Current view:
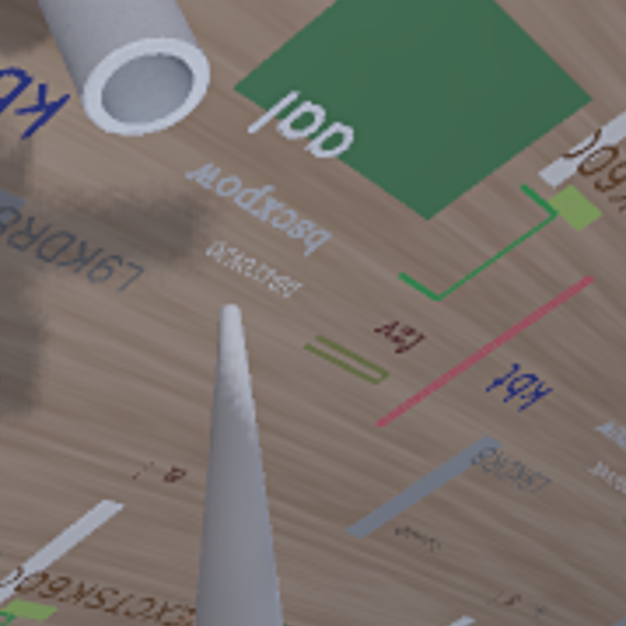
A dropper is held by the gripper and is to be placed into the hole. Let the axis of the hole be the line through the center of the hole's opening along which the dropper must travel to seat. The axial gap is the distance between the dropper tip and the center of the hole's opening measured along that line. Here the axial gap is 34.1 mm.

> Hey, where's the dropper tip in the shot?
x=230, y=309
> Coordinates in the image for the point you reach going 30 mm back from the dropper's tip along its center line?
x=237, y=564
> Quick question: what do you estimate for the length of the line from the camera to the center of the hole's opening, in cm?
18.5 cm
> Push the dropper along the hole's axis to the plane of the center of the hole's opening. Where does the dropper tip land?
x=141, y=109
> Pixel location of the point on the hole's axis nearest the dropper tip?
x=238, y=289
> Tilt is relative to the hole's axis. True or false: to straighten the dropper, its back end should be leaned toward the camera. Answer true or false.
true
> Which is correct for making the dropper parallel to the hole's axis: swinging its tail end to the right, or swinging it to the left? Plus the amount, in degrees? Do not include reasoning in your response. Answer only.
Right, 19 deg
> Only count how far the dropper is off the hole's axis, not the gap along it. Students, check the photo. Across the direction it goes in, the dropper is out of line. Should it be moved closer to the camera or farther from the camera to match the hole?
Closer
